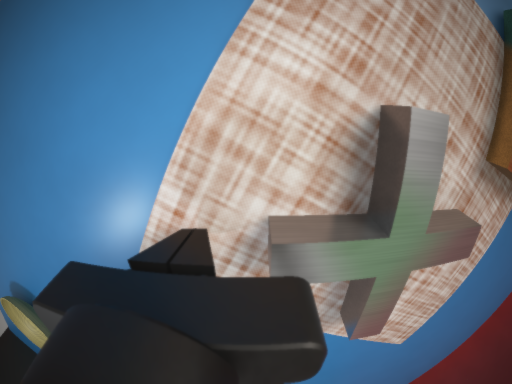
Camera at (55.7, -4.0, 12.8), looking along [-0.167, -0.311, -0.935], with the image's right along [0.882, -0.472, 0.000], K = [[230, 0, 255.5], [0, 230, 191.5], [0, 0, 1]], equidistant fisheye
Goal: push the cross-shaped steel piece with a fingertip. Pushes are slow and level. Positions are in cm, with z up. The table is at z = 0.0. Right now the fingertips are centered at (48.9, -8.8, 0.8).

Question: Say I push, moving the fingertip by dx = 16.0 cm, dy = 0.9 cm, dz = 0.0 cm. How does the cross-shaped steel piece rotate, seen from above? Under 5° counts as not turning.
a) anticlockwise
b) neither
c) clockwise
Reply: c

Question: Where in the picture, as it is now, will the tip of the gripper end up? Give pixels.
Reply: (420, 108)

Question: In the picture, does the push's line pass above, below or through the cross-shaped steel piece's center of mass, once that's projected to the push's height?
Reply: Above it
